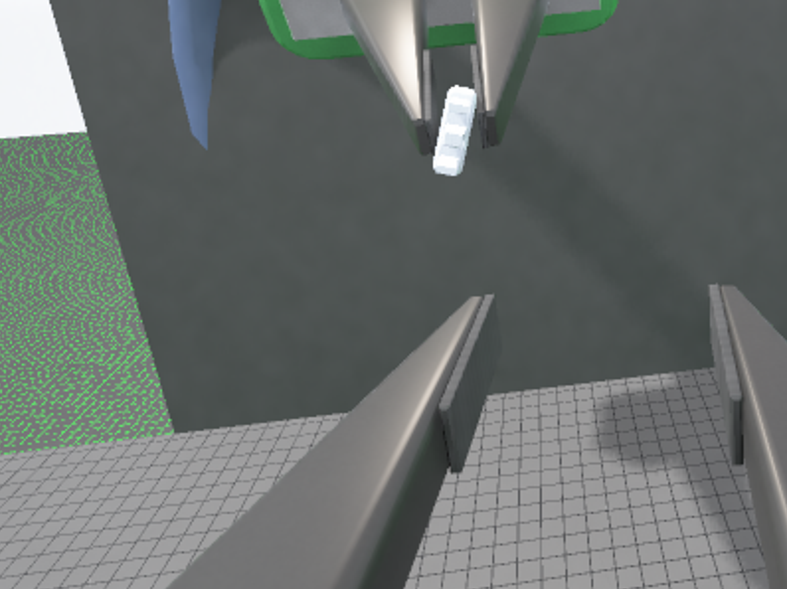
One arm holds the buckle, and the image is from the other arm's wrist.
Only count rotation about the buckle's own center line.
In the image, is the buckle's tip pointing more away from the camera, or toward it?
Toward
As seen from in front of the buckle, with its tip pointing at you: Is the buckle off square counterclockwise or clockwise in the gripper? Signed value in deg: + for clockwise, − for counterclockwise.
20
